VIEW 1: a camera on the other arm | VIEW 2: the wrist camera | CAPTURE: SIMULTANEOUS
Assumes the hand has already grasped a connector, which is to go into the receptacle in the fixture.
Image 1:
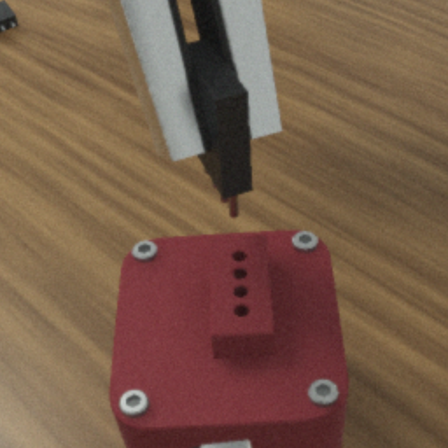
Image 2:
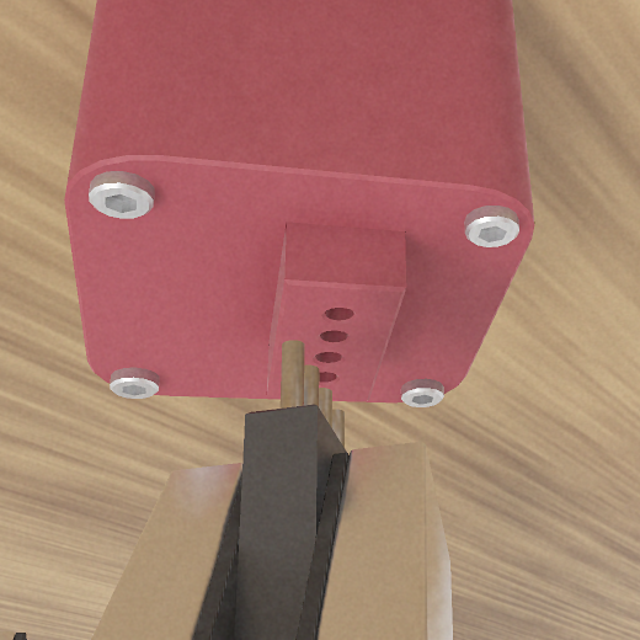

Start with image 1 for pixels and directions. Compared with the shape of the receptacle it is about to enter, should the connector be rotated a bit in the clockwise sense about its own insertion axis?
Yes

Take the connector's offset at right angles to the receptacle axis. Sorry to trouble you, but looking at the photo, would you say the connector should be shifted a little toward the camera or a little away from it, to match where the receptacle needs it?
toward

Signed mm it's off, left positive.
2.4 mm

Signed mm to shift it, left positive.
-2.4 mm
